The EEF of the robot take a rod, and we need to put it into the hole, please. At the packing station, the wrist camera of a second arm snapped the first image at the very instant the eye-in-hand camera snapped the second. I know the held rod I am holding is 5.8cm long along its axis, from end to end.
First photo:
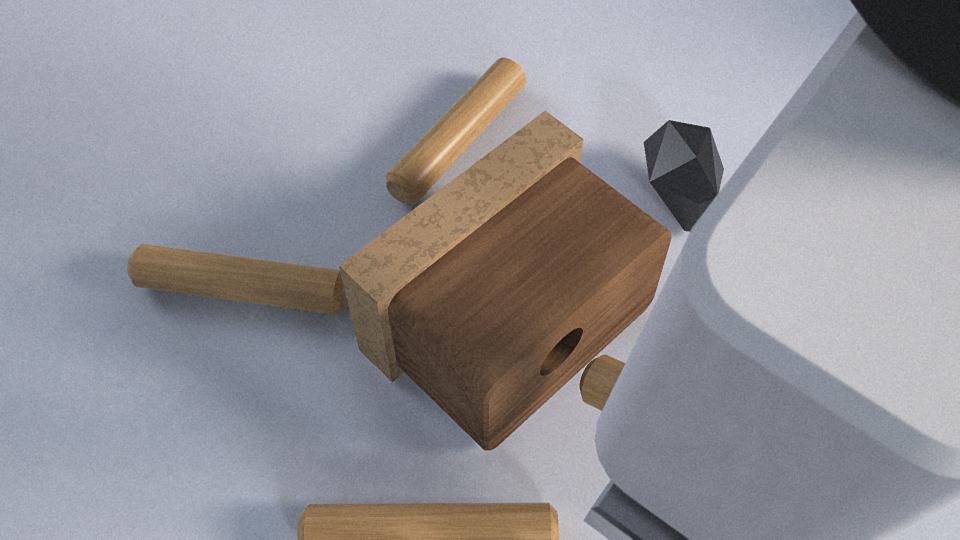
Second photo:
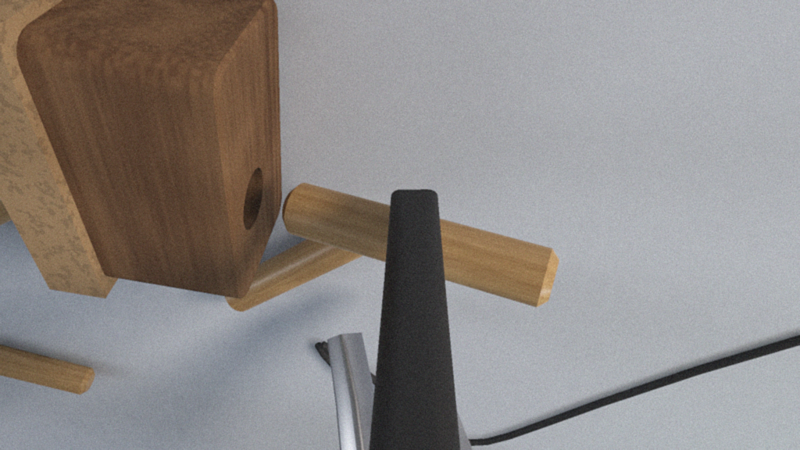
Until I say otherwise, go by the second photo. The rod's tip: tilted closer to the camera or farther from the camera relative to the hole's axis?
Farther
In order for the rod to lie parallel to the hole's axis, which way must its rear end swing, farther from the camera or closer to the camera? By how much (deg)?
18° farther
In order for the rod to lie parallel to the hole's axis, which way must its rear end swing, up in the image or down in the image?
Up
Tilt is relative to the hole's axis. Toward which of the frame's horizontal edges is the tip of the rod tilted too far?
Toward the top edge
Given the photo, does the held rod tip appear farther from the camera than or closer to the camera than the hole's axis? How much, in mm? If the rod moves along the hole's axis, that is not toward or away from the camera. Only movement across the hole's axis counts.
0 mm
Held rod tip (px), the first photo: (589, 376)
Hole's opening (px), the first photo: (561, 351)
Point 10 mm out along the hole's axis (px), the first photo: (594, 380)
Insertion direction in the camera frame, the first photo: [-0.69, -0.60, 0.39]
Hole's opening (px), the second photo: (253, 198)
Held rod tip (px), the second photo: (292, 206)
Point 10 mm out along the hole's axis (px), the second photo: (298, 206)
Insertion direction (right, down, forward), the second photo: [-0.98, -0.17, -0.04]
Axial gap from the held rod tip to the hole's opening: 9 mm
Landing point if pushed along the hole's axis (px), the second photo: (253, 199)
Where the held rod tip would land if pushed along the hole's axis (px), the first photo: (561, 351)
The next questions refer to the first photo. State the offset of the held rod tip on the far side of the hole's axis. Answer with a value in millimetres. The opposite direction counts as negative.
0
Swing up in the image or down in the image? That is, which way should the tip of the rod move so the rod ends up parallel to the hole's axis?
Up
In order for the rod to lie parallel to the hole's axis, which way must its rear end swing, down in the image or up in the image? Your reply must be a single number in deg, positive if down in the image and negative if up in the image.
15
